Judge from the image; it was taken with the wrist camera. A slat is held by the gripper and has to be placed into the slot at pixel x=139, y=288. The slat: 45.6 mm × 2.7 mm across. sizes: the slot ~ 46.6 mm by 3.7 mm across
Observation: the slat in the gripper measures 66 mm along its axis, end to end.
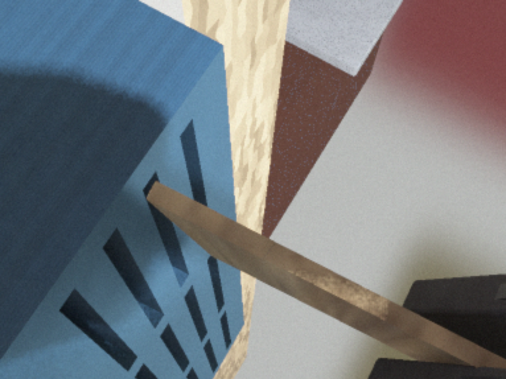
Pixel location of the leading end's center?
x=189, y=226
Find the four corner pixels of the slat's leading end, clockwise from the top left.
x=155, y=180, x=216, y=244, x=210, y=255, x=145, y=198
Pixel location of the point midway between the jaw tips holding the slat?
x=430, y=367
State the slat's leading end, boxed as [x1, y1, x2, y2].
[145, 180, 216, 255]
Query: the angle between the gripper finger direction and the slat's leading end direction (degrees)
60°
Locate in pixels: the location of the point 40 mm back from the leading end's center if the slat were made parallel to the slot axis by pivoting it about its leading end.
x=401, y=335
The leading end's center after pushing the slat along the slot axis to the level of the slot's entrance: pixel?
x=161, y=212
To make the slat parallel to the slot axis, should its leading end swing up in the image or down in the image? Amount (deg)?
0°
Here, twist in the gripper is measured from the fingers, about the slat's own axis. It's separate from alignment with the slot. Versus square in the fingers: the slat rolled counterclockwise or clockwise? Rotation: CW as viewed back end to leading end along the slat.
Counterclockwise
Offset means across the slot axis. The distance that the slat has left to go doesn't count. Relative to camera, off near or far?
Near
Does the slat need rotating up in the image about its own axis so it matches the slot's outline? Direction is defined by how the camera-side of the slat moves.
Yes
